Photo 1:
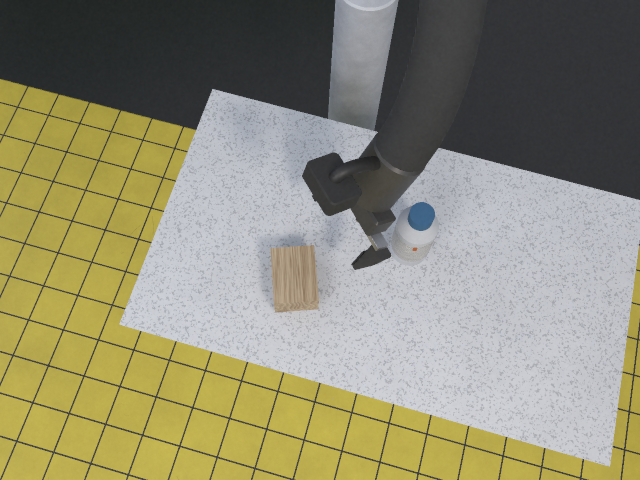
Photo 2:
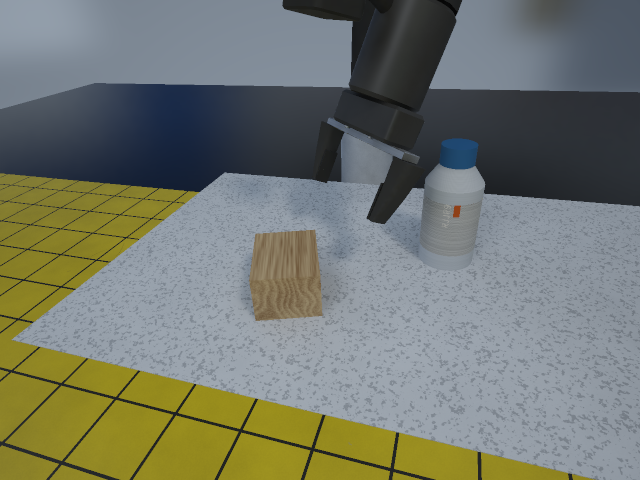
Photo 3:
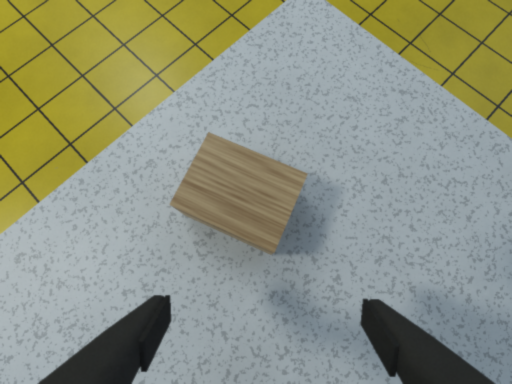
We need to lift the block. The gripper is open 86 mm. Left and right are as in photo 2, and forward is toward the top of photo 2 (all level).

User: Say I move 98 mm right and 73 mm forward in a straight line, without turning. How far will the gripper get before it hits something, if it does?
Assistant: About 40 mm
